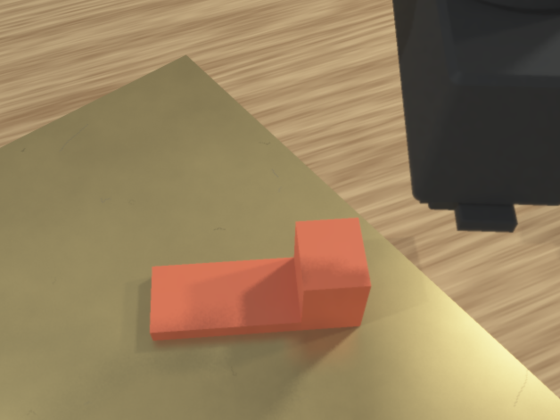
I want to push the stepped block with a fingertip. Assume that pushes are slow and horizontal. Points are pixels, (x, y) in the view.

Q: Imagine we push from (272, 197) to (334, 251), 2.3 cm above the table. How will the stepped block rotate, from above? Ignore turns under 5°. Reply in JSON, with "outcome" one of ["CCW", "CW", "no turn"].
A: {"outcome": "CW"}
